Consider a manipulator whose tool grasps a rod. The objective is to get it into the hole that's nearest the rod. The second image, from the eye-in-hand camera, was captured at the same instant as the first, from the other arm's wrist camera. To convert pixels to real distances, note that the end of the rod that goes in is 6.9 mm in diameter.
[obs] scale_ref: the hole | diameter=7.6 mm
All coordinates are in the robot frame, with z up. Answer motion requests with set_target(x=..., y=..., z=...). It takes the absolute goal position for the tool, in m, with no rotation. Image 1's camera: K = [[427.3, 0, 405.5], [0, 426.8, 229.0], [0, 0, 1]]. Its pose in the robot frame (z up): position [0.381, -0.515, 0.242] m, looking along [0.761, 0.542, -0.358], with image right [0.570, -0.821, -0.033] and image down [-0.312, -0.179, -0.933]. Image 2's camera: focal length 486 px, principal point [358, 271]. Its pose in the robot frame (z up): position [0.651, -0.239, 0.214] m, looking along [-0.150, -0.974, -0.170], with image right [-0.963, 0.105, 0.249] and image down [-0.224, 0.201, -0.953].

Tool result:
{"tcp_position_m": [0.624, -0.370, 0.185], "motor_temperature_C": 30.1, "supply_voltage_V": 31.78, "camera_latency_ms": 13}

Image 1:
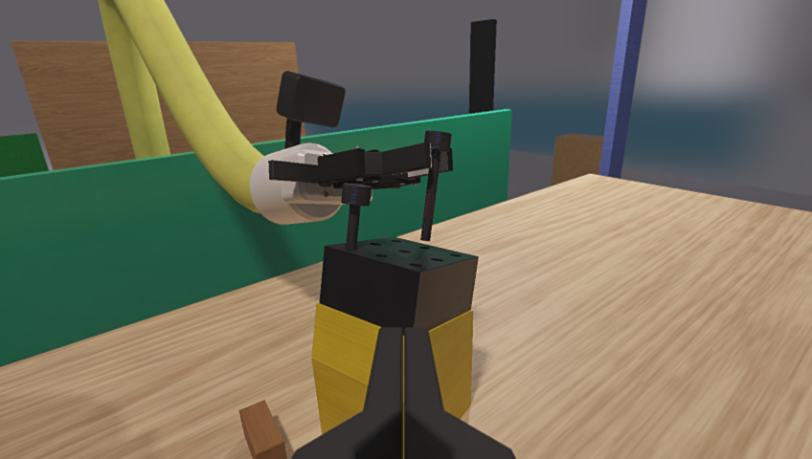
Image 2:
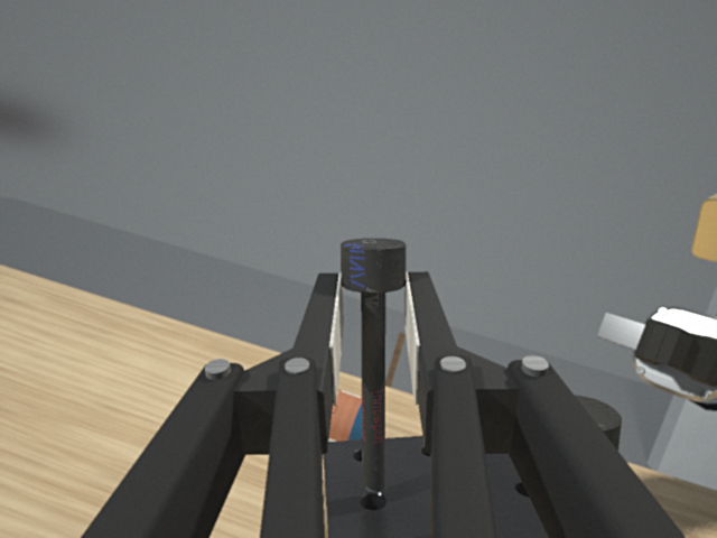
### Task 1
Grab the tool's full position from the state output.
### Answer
[0.624, -0.370, 0.185]
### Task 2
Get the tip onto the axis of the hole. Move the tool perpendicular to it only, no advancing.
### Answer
set_target(x=0.624, y=-0.370, z=0.185)
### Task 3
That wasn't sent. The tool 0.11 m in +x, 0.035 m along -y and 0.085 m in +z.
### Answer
set_target(x=0.734, y=-0.405, z=0.270)
